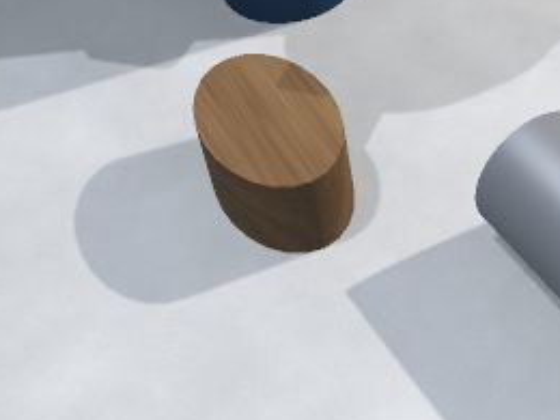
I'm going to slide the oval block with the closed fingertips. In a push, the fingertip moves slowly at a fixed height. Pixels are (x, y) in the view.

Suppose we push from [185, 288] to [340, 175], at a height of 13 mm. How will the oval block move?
It slides, and turns counterclockwise by about 45° (seen from above).
